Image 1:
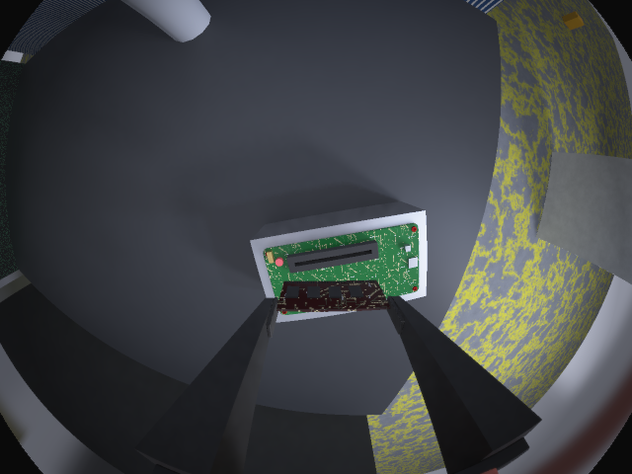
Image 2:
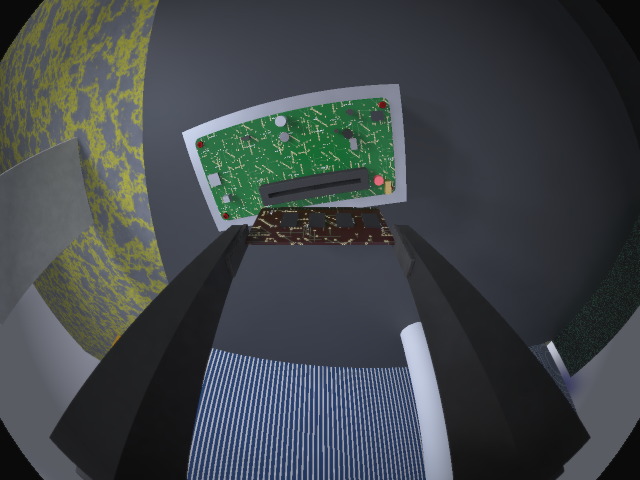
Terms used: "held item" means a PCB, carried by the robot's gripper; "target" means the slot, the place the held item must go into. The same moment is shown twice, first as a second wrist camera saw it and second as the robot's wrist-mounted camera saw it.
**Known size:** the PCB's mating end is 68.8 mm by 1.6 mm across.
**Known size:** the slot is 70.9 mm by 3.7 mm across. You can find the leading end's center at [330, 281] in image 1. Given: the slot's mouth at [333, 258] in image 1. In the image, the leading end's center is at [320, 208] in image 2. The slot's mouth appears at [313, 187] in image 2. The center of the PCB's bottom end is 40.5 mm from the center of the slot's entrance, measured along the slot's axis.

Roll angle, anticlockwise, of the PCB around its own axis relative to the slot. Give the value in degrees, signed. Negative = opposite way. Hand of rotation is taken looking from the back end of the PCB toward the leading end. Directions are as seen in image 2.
-10
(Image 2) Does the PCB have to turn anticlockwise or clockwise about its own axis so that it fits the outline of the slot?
anticlockwise
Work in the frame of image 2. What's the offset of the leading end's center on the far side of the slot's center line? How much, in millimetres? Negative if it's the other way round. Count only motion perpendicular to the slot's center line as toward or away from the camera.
-2.7
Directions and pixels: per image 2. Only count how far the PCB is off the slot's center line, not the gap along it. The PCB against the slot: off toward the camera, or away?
toward the camera
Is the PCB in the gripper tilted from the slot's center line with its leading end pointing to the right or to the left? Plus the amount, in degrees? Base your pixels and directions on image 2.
0 degrees
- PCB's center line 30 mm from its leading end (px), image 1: [333, 304]
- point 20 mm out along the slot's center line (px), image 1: [335, 267]
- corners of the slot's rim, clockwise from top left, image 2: [267, 193], [360, 178], [360, 182], [269, 198]
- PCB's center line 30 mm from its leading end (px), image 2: [320, 235]
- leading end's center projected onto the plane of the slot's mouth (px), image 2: [320, 184]
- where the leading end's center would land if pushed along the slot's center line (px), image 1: [328, 261]
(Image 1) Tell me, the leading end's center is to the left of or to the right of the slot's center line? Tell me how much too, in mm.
left, 5.2 mm
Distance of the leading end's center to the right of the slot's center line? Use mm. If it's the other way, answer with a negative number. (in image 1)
-5.2
